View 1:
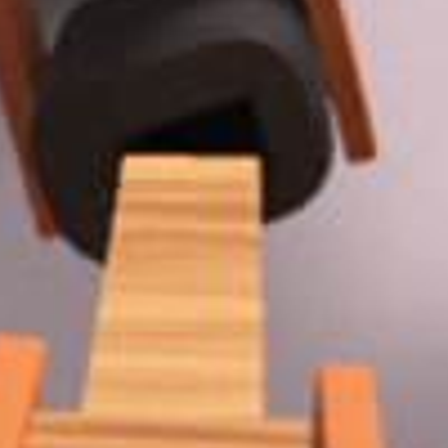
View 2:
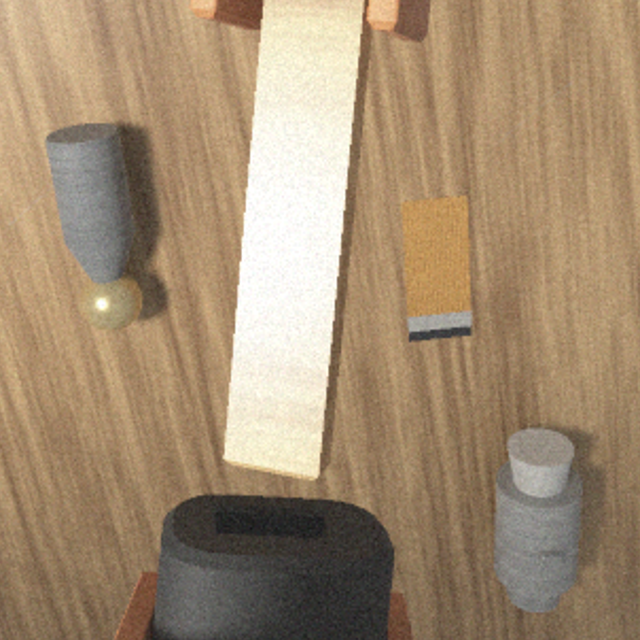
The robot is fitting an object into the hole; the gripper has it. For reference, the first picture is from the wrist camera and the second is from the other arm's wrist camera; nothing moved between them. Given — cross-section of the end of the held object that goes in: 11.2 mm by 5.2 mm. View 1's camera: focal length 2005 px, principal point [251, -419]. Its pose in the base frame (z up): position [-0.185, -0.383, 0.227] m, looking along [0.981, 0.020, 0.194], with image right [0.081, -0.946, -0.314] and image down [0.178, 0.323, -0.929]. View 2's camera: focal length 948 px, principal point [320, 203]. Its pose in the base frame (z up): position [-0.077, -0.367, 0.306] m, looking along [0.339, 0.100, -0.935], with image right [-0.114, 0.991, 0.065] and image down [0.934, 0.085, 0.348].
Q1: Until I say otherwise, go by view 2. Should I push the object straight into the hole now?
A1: Not yet. Roll the object 21° counterclockwise, as seen from its tail end. Then guide it straight in.
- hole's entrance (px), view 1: [192, 156]
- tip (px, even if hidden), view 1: [191, 184]
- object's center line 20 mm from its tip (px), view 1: [183, 284]
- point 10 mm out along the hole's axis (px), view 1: [189, 200]
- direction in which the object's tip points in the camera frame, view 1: [0.00, -0.07, 1.00]
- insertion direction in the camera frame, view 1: [-0.01, -0.08, 1.00]
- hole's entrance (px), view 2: [272, 521]
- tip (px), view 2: [276, 467]
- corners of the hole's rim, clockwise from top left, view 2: [216, 506], [323, 512], [329, 536], [216, 530]
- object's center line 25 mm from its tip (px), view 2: [296, 250]
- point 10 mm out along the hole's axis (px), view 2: [279, 435]
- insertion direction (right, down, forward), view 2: [-0.09, 0.99, 0.08]
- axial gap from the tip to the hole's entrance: 6 mm
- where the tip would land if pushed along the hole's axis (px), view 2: [271, 520]
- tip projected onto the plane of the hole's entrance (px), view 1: [192, 157]
